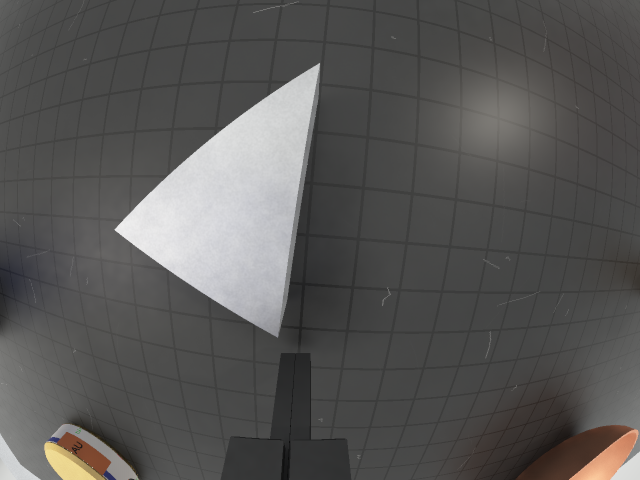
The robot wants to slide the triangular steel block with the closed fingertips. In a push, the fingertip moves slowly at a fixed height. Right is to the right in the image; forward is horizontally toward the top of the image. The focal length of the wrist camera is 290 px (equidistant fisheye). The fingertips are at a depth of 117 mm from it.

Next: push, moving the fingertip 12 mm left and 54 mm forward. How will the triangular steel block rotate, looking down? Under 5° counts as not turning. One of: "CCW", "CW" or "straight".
CCW

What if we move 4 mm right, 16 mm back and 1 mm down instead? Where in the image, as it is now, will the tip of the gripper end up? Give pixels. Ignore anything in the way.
[307, 386]

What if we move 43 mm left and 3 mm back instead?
[204, 360]
